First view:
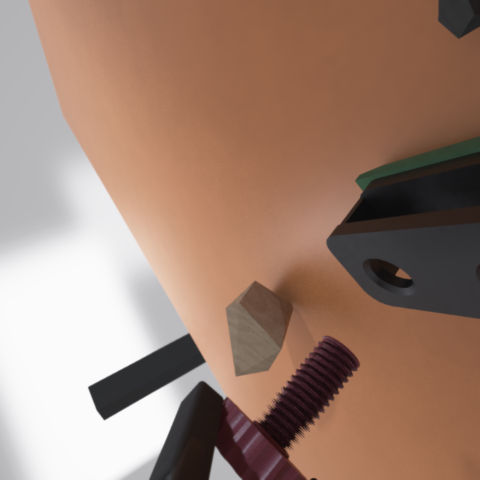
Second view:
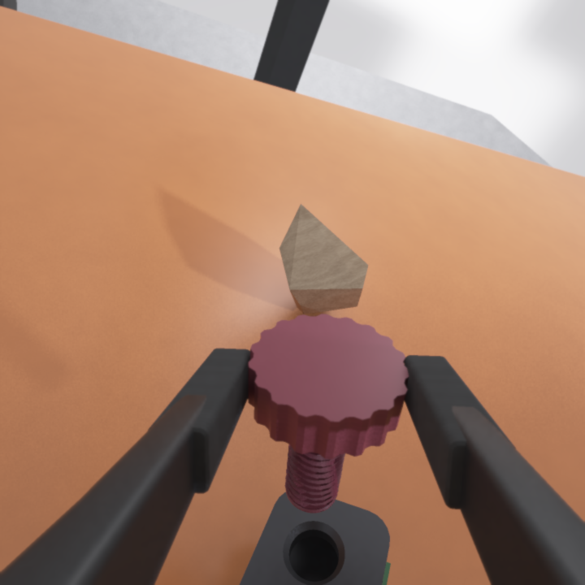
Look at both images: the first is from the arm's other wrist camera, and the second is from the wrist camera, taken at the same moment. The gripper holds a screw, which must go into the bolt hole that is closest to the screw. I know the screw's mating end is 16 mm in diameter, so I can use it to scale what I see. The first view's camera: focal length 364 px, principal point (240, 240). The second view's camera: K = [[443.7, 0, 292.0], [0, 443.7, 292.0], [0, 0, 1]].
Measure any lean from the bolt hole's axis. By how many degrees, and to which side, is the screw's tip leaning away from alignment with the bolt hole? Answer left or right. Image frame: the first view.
5.3 degrees, right
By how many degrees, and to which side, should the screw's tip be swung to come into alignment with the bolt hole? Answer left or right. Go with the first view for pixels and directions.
5.3 degrees, left
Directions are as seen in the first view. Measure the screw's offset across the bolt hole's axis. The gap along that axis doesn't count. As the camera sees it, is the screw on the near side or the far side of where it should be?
the far side
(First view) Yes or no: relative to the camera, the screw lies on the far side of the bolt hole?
Yes
